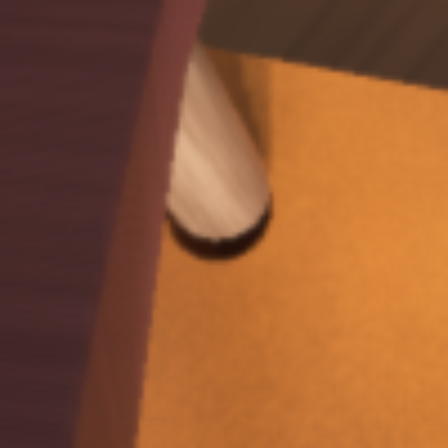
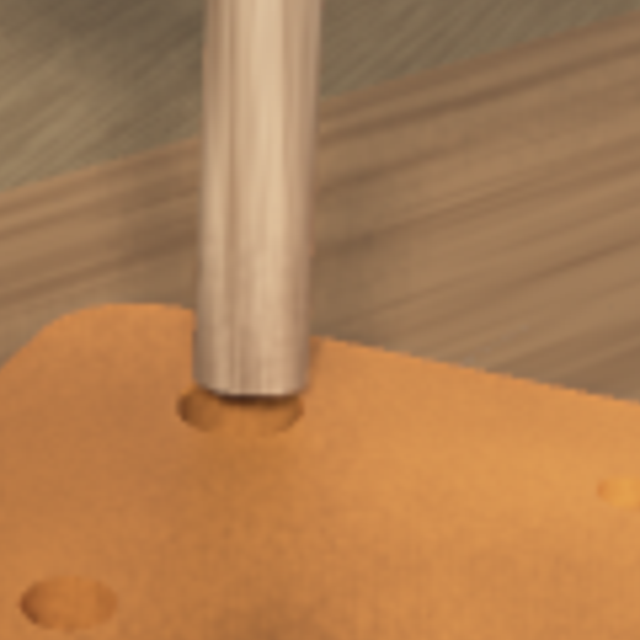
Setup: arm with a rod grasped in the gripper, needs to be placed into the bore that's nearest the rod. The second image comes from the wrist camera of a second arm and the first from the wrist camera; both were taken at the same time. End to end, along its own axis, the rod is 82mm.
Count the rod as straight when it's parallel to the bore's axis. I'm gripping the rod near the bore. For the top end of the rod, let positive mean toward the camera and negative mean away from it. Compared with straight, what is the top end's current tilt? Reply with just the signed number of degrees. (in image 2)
-11
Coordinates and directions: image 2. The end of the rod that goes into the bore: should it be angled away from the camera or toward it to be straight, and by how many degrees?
Away from the camera, 11°
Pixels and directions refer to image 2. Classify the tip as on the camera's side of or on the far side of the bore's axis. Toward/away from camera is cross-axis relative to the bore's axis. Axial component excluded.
far side
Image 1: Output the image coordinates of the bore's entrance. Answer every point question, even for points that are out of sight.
[217, 205]
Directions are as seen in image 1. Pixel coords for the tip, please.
[219, 189]
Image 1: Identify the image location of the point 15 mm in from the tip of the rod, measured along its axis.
[186, 136]
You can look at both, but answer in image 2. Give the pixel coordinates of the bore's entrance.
[239, 406]
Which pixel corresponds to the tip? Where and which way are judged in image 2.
[249, 378]
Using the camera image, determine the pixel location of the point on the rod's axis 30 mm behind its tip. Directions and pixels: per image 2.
[261, 78]
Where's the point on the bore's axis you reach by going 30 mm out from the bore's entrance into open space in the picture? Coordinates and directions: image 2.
[248, 123]
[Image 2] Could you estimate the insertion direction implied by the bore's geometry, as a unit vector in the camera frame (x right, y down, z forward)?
[-0.02, 0.95, 0.33]
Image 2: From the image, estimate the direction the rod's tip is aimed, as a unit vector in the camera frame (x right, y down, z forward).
[-0.03, 0.99, 0.13]
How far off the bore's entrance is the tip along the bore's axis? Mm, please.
2.5 mm
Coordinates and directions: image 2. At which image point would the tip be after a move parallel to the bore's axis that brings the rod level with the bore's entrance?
[249, 400]
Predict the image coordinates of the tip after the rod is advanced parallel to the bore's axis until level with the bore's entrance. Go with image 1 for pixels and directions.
[223, 193]
